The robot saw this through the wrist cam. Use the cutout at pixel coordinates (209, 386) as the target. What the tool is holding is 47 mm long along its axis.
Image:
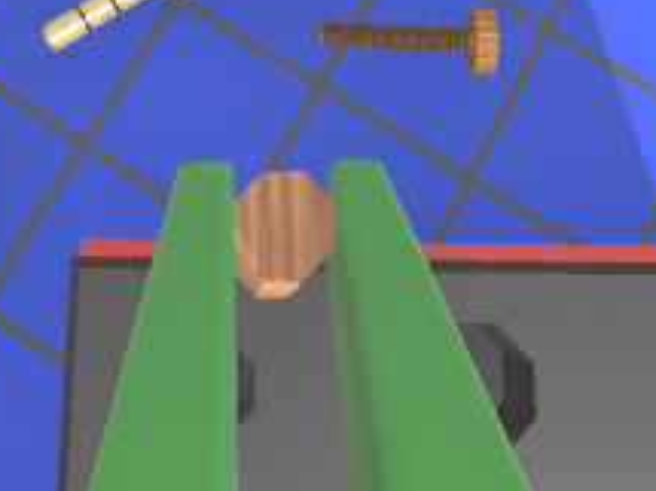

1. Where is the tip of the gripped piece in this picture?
(271, 255)
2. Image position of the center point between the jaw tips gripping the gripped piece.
(279, 213)
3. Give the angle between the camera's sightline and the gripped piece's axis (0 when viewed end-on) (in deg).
4°
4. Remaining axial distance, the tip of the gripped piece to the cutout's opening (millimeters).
Unclear when looking along the axis: roughly 0 to 14 mm. A look from the side would help.
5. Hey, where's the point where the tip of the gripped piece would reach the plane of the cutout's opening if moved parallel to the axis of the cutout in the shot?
(269, 255)
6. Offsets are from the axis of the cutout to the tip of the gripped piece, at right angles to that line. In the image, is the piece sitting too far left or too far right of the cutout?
Right
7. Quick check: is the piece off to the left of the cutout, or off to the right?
It's off to the right.
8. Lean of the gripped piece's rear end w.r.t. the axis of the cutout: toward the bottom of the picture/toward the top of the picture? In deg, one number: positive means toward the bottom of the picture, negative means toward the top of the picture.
-4
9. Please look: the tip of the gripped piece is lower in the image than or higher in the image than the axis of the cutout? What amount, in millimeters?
Higher, 17 mm
